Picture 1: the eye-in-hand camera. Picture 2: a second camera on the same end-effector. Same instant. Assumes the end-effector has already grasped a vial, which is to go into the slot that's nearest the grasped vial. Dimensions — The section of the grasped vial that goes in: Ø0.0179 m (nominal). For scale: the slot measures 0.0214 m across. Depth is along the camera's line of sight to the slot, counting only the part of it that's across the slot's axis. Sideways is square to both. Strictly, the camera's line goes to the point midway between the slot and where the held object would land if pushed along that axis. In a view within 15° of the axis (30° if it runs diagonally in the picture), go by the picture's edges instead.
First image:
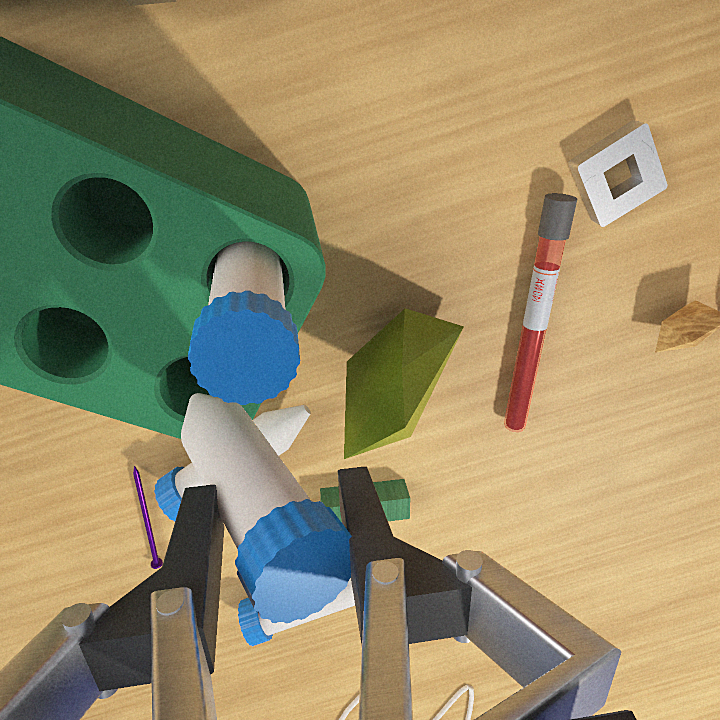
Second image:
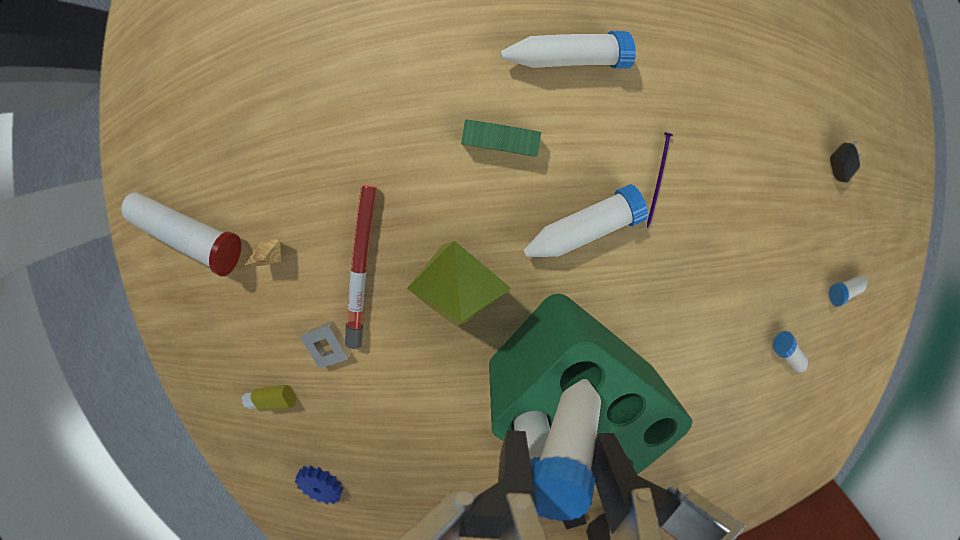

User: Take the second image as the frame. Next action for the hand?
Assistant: Tilt the vial's back end 18 degrees to the right and 13 degrees away from the viewer, pivoting on its tip. Then guide it straight in.

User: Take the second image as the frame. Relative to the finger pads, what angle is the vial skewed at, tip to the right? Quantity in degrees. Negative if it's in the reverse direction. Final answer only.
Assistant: 22
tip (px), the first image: (197, 400)
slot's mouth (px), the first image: (198, 390)
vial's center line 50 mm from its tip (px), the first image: (265, 509)
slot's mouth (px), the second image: (582, 381)
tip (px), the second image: (584, 382)
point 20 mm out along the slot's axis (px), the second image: (593, 407)
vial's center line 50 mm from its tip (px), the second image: (567, 455)
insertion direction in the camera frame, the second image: [0.00, -0.30, 0.95]
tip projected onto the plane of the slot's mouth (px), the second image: (583, 379)
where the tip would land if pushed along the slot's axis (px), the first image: (198, 394)
